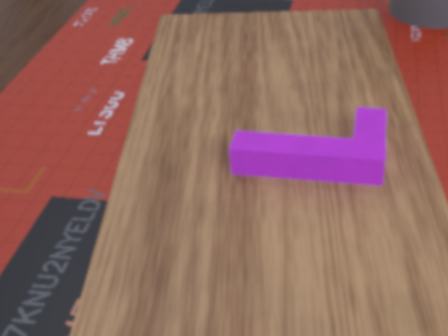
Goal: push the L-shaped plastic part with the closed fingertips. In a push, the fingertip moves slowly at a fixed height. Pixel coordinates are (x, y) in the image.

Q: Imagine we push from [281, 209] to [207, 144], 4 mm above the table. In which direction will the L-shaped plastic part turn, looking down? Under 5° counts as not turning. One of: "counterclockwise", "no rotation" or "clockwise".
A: clockwise
